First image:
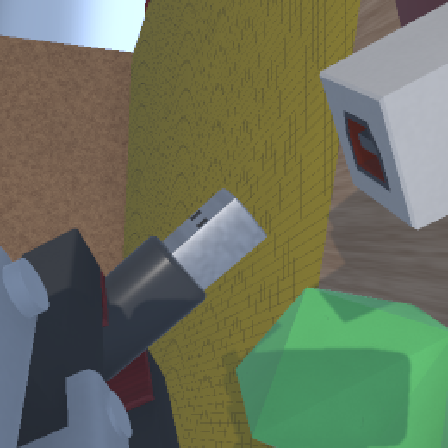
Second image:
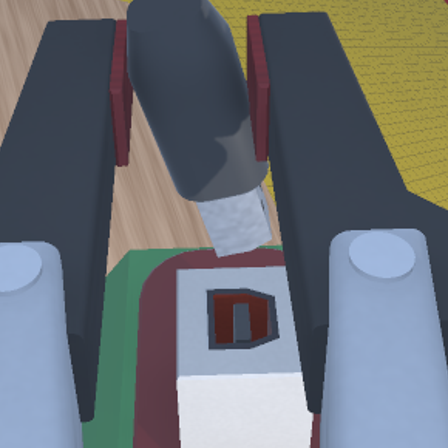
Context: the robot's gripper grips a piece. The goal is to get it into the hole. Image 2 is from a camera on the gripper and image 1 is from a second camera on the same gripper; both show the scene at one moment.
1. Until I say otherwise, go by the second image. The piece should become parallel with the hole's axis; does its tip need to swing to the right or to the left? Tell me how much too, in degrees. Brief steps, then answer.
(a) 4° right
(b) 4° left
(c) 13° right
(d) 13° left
Tip at (243, 228)
30 mm back along its center line: (183, 61)
If it were straight, that would be at (245, 38)
The difference has a component of 61.7 px to the left
At about 9.02 px/mm, that's 61.7 / 9.02 = 6.8 mm
Its rear end leans asin(6.8 / 30) = 13° that way, so its tip points to the right
Answer: d
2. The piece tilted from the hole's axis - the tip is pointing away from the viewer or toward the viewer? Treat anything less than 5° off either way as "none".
Away
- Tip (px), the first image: (244, 209)
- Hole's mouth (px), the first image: (364, 148)
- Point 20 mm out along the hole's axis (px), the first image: (232, 216)
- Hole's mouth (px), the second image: (242, 317)
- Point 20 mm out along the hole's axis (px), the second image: (243, 219)
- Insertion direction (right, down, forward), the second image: [0.02, 0.81, 0.59]
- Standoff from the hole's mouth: 18.1 mm
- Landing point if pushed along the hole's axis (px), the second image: (242, 317)
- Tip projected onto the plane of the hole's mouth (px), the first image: (363, 148)
